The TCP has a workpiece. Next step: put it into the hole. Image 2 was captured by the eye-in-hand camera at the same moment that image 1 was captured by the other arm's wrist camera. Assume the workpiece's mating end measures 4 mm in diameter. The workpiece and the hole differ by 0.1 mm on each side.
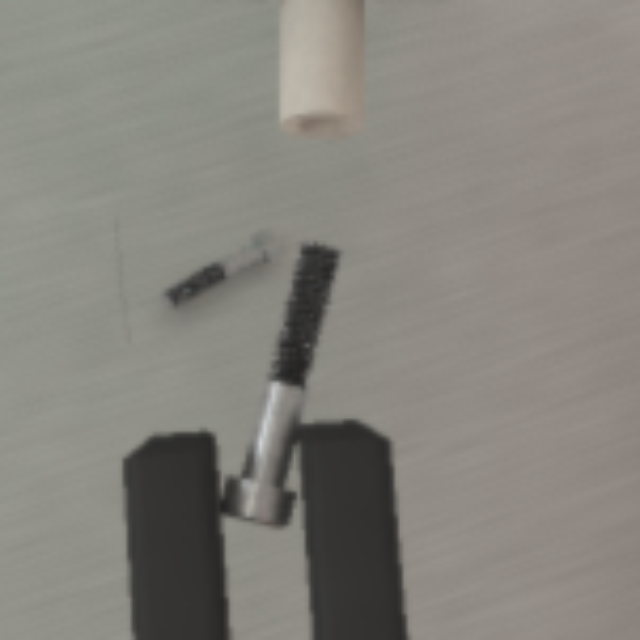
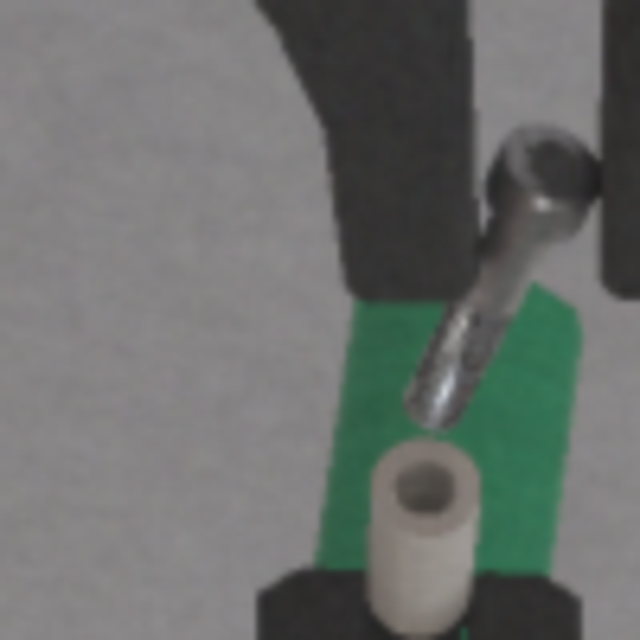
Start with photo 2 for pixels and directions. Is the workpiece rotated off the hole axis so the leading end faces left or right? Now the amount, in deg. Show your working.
Leading end at (432,407)
20 mm back along its center line: (528,212)
If it were straight, that would be at (445,234)
The difference has a component of 81.5 px right
At about 17.49 px/mm, that's 81.5 / 17.49 = 4.7 mm
Its tail end leans asin(4.7 / 20) = 14° that way, so its leading end points left
So: left, 14°
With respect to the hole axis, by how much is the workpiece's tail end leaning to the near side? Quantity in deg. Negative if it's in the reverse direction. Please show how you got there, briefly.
Leading end at (432,407)
20 mm back along its center line: (528,212)
If it were straight, that would be at (445,234)
The difference has a component of 36.6 px to the far side
At about 15.11 px/mm, that's 36.6 / 15.11 = 2.4 mm
Its tail end leans asin(2.4 / 20) = 7° that way, so its leading end points to the near side
So: -7
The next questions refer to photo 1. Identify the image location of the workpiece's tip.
(321,246)
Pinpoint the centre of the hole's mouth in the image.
(321,125)
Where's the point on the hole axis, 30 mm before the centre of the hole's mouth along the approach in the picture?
(321,467)
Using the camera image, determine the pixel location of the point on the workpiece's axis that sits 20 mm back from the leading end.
(265,471)
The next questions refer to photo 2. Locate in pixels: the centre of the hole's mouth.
(426,487)
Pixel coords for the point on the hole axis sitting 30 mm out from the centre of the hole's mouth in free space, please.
(445,243)
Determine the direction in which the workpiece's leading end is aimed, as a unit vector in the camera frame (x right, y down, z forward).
[-0.32, 0.41, 0.85]
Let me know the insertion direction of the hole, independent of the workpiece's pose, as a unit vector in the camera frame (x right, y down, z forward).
[-0.08, 0.33, 0.94]
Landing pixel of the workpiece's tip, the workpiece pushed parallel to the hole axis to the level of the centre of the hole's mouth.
(426,486)
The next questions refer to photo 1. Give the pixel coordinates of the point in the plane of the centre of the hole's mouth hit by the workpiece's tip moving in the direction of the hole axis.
(321,126)
